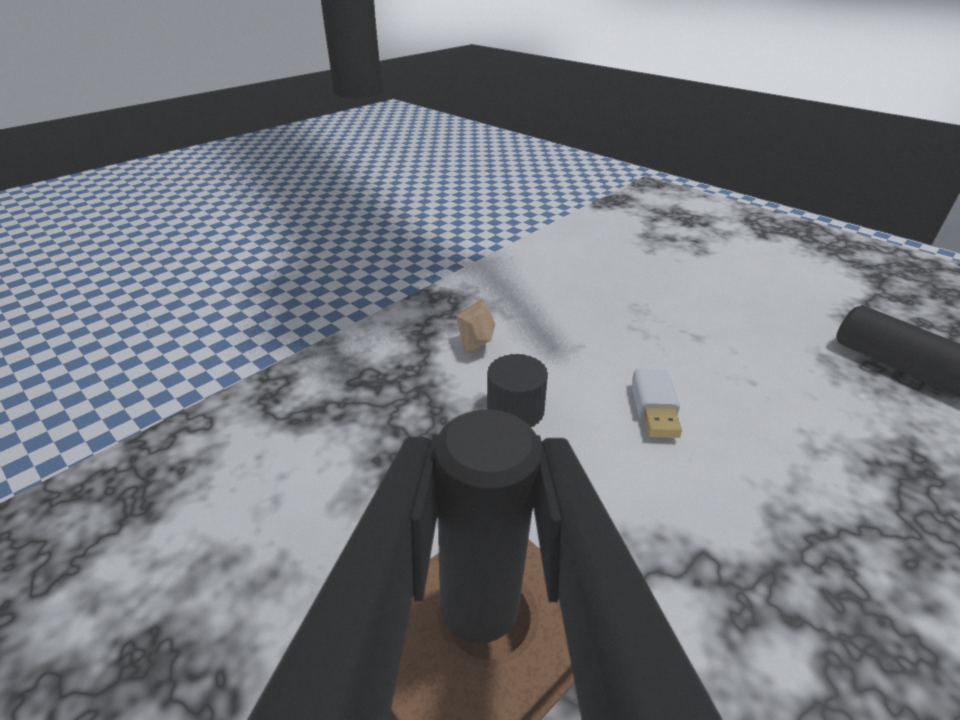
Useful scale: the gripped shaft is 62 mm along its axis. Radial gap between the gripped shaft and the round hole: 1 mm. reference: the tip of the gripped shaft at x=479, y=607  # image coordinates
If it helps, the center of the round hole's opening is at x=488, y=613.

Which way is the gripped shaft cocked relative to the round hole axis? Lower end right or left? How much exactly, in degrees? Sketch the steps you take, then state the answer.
Lower end at x=479, y=607
50 mm back along its center line: x=486, y=481
If it were straight, that would be at x=477, y=480
The difference has a component of 8.4 px right
At about 4.93 px/mm, that's 8.4 / 4.93 = 1.7 mm
Its top leans asin(1.7 / 50) = 2° that way, so its lower end points left
Answer: 2° left
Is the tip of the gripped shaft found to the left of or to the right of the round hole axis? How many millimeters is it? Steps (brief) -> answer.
Lower end at x=479, y=607, round hole at x=488, y=613
Gap along the axis ≈ 2.7 mm
Pushed straight in, it lands at x=479, y=612
Its miss has a component of 9.0 px left
Scale that way ≈ 3.83 px/mm
Offset = 9.0 / 3.83 = 2.3 mm
Answer: 2.3 mm left
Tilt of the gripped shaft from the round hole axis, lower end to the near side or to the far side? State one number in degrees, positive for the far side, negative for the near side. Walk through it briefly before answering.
If it were straight, the gripped shaft would be seen about 28° from end-on
It's seen about 28° from end-on
Its top leans 28 - 28 = 0°
Answer: 0
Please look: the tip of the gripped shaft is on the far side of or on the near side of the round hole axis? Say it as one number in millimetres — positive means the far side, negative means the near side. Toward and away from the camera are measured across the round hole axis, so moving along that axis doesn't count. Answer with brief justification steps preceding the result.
Lower end at x=479, y=607, round hole at x=488, y=613
Gap along the axis ≈ 2.7 mm
Pushed straight in, it lands at x=479, y=612
Its miss has a component of 0.8 px to the far side
Scale that way ≈ 3.73 px/mm
Offset = 0.8 / 3.73 = 0.2 mm
Answer: 0.2
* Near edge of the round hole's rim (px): x=488, y=657
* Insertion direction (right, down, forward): [0.00, 0.79, 0.62]
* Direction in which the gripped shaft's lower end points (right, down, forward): [-0.03, 0.78, 0.62]
